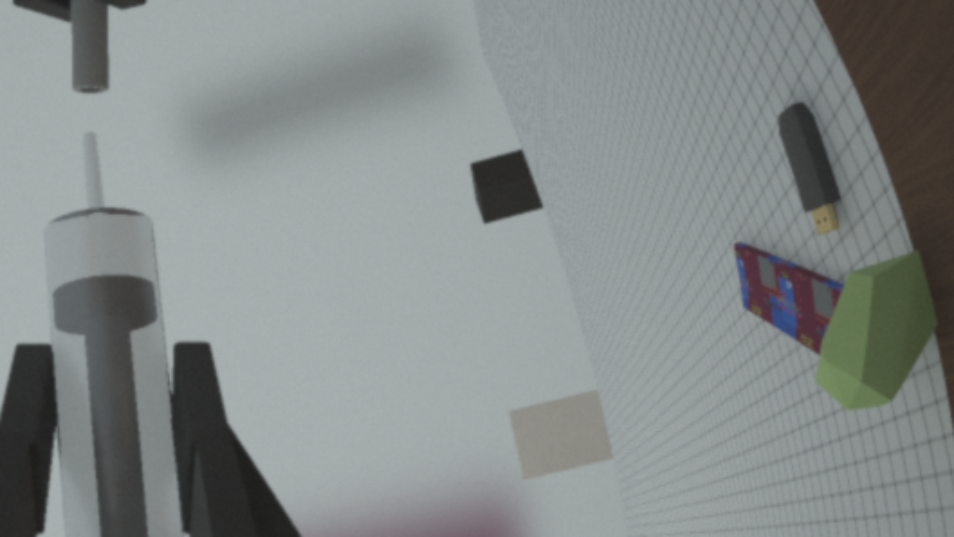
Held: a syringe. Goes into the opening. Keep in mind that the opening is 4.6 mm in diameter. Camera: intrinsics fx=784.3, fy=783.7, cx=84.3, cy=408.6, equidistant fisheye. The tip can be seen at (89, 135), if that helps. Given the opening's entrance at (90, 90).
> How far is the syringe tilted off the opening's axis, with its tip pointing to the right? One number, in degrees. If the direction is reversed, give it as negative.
-4
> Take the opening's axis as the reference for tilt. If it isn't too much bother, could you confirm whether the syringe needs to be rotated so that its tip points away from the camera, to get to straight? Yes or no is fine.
No
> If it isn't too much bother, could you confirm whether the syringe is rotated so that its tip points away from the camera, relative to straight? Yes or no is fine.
Yes
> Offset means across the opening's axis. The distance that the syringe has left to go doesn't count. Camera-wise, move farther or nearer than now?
Nearer
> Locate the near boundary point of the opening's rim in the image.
(90, 87)
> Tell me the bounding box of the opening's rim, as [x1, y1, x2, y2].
[79, 87, 102, 92]
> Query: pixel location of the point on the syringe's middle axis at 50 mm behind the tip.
(110, 372)
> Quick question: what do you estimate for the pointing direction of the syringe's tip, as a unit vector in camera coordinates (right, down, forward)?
[-0.08, -0.98, 0.16]
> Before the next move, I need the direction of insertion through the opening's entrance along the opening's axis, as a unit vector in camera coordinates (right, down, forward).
[-0.01, -0.98, -0.19]
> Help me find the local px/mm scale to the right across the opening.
5.0
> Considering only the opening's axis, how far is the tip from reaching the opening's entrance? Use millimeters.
8.8 mm
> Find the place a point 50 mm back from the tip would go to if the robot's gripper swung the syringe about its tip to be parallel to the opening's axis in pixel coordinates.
(91, 376)
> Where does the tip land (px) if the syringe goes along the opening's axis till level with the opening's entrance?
(88, 94)
